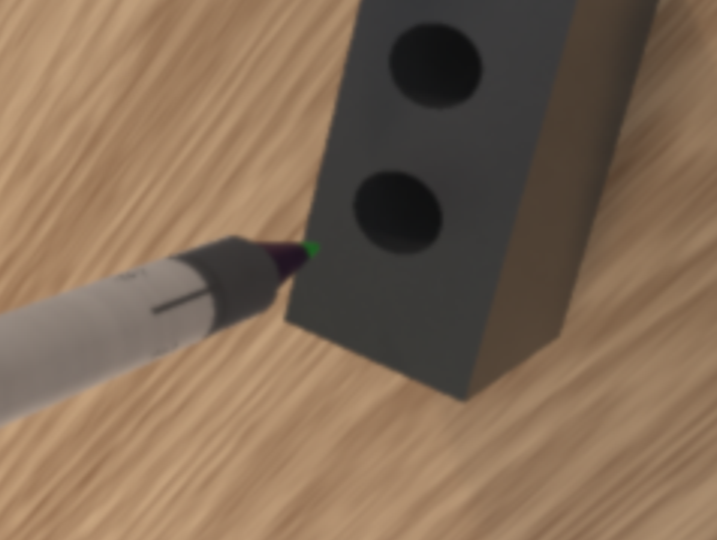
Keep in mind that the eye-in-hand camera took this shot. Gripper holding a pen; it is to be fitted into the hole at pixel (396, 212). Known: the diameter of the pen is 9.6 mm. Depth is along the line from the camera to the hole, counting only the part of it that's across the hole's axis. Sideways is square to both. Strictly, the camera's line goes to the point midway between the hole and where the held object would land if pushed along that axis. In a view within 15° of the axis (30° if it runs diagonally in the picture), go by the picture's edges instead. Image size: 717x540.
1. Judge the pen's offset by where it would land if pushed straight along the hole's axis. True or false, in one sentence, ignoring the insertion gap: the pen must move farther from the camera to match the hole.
False, it must not move farther from the camera.
